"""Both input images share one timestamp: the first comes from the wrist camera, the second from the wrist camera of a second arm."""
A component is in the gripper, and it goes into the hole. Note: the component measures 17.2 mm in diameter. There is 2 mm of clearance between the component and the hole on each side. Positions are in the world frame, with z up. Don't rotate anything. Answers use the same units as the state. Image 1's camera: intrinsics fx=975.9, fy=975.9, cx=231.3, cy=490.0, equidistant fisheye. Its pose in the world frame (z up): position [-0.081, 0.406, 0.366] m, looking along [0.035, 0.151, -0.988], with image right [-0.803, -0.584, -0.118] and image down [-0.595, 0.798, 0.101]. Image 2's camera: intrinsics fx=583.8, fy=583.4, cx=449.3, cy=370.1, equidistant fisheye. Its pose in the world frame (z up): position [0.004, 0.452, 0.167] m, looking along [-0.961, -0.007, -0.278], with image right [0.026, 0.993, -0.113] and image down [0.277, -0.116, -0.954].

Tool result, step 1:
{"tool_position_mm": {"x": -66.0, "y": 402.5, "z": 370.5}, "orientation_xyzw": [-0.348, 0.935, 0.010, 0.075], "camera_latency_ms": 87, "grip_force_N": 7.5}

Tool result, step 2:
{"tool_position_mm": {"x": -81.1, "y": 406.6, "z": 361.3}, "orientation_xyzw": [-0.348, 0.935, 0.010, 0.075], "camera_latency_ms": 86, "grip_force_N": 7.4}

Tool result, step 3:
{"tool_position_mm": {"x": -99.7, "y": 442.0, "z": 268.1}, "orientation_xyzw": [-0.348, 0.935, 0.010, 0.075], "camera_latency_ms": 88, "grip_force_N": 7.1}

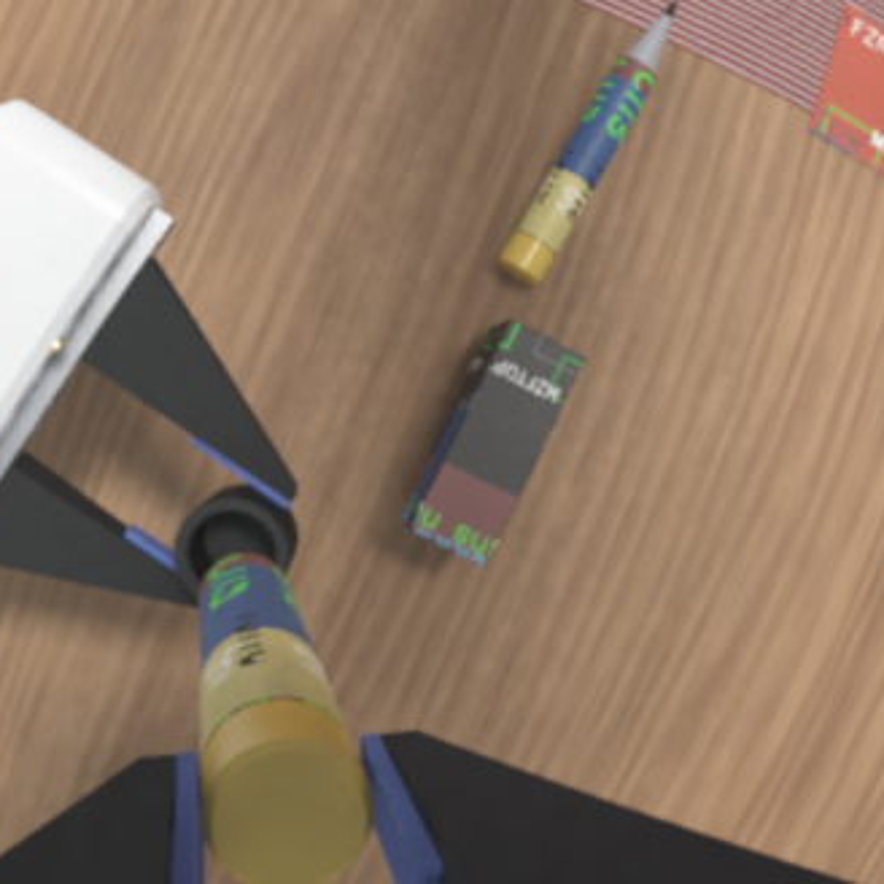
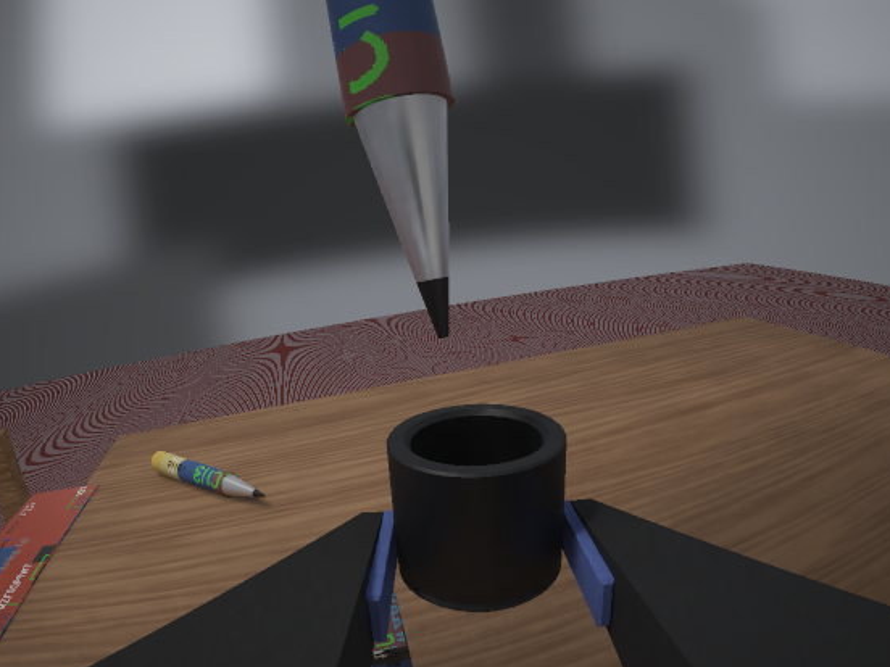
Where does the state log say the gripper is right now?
{"x": -99.7, "y": 442.0, "z": 268.1}

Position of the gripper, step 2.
{"x": -81.1, "y": 406.6, "z": 361.3}

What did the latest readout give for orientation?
[-0.348, 0.935, 0.010, 0.075]
